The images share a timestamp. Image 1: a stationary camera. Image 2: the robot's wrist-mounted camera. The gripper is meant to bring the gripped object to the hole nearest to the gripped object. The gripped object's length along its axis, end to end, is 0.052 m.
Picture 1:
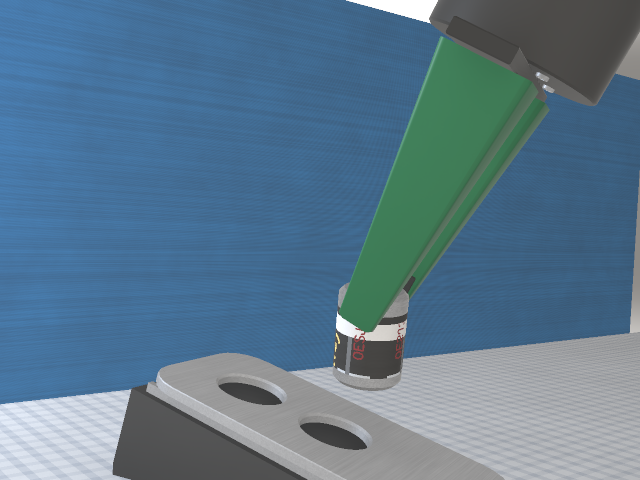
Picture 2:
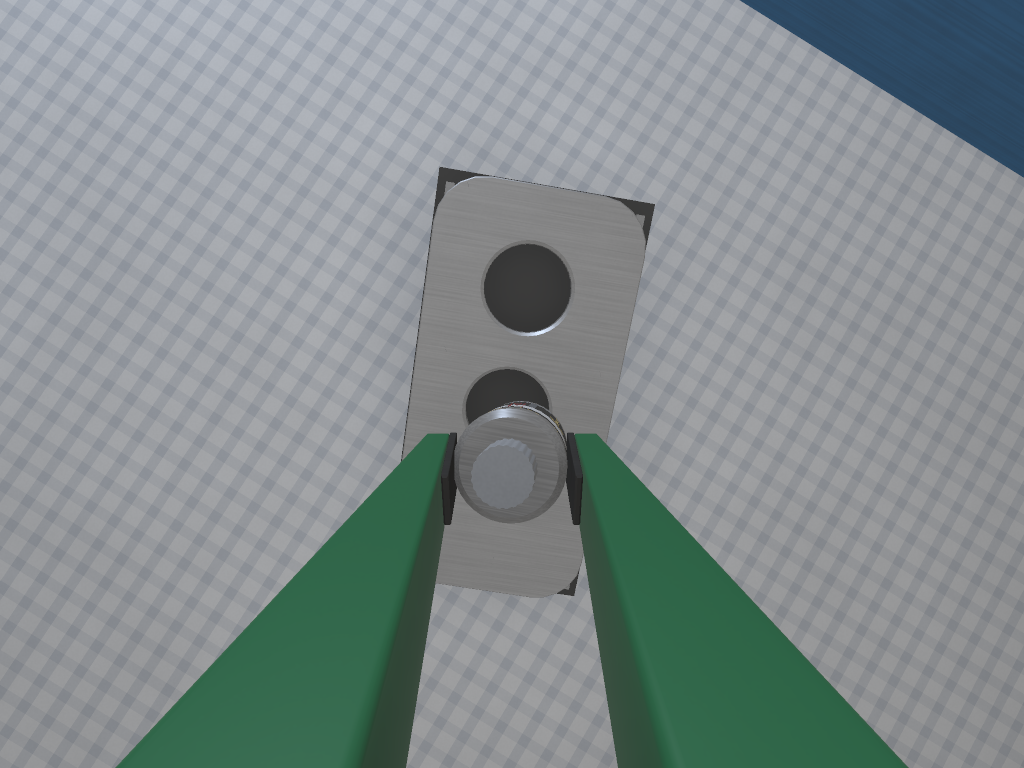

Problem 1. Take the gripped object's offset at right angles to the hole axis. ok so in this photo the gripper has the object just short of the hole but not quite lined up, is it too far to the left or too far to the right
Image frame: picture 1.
too far to the right
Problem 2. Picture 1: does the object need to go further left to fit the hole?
yes
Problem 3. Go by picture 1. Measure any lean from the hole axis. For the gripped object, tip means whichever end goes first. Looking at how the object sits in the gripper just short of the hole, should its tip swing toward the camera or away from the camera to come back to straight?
Its tip should swing 3.7° toward the camera.
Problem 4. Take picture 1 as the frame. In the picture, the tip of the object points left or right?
right
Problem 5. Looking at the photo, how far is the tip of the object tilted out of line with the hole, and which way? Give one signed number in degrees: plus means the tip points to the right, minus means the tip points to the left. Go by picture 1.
10.9°
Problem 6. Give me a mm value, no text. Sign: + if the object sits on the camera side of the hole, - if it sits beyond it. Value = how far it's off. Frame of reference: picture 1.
-4
